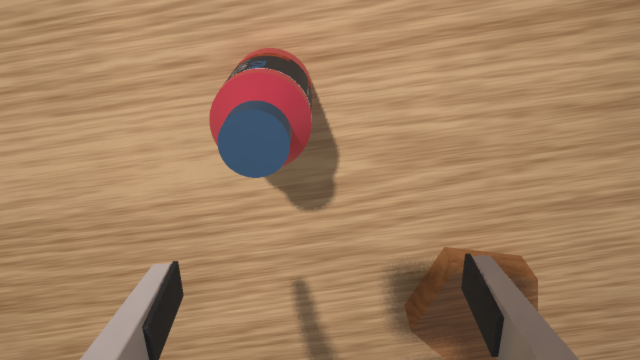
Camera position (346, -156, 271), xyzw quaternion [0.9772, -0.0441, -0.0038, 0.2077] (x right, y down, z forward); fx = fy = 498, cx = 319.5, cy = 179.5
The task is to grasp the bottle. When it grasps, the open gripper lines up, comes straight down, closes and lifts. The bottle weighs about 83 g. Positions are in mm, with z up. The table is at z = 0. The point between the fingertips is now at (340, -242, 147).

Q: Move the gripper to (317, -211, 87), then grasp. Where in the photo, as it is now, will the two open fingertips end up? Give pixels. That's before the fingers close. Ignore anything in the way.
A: (142, 124) and (360, 119)

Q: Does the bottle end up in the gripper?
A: Yes.
